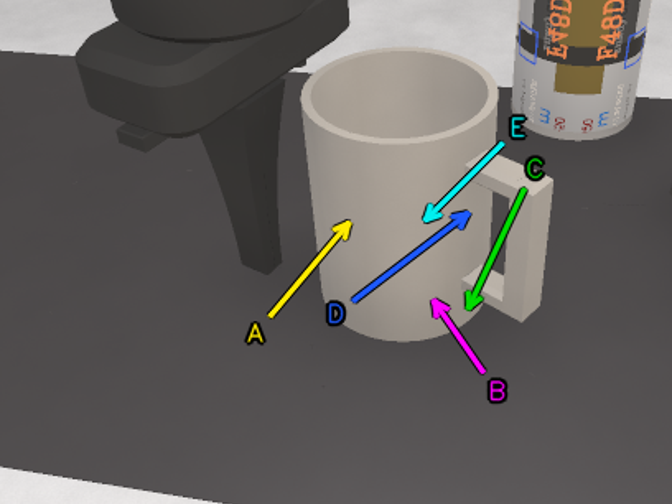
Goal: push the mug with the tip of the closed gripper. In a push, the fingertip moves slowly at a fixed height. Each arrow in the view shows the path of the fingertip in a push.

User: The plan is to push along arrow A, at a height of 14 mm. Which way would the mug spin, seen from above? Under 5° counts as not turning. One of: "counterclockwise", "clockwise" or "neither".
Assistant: clockwise
